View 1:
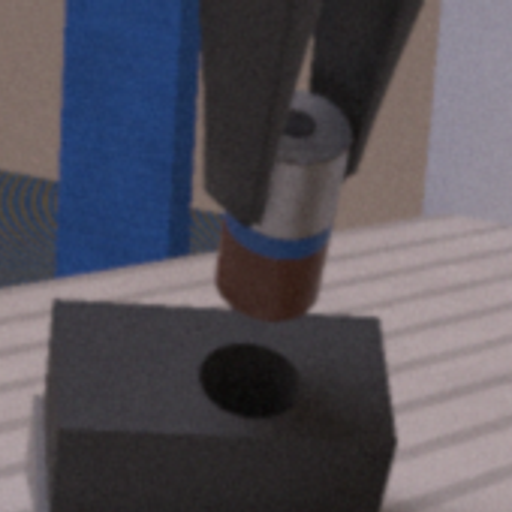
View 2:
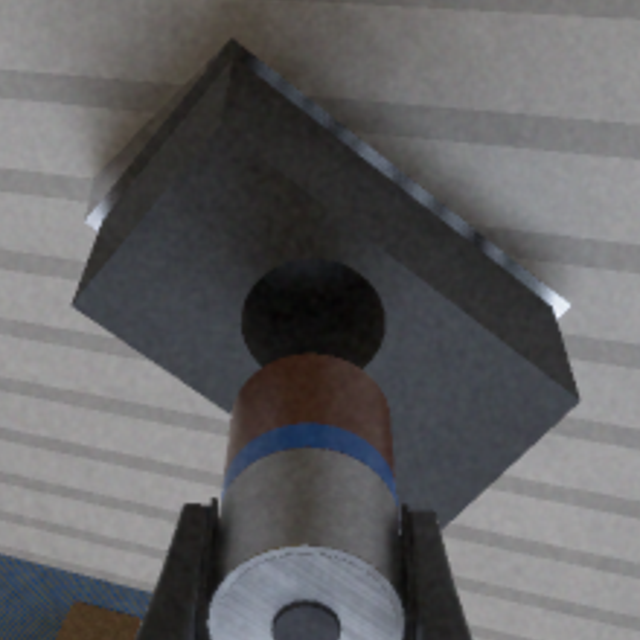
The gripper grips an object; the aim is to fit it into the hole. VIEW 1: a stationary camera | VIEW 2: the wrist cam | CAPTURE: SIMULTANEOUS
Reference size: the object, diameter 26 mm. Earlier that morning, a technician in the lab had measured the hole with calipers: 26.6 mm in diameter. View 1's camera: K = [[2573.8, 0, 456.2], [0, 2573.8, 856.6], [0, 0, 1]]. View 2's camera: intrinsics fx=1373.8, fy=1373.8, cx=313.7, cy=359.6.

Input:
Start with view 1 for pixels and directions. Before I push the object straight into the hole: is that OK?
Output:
Yes. It's lined up and straight, so guide it straight in.
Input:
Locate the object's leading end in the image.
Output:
[267, 284]
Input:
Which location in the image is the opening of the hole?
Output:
[250, 380]
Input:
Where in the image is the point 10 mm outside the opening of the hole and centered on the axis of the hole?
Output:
[255, 352]
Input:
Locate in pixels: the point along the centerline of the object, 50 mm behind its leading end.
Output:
[295, 126]
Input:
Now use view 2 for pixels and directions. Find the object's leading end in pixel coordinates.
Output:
[310, 422]
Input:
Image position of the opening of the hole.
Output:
[313, 323]
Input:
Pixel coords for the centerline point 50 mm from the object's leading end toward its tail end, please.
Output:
[306, 625]
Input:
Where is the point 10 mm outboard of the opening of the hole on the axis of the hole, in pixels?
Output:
[312, 350]
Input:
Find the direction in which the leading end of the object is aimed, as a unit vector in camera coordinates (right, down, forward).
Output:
[0.01, -0.49, 0.87]
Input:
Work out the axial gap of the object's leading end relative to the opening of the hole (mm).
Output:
33.5 mm
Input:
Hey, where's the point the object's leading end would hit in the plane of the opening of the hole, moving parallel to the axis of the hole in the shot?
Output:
[314, 324]
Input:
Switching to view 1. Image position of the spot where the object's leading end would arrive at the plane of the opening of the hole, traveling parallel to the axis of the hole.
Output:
[249, 380]
